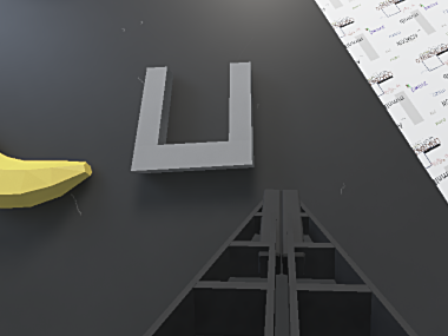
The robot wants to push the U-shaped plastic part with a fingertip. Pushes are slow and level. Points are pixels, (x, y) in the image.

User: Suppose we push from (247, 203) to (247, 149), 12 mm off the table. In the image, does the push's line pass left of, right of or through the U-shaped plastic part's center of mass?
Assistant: Right of it

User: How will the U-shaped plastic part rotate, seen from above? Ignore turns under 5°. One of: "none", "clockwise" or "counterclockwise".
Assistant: counterclockwise
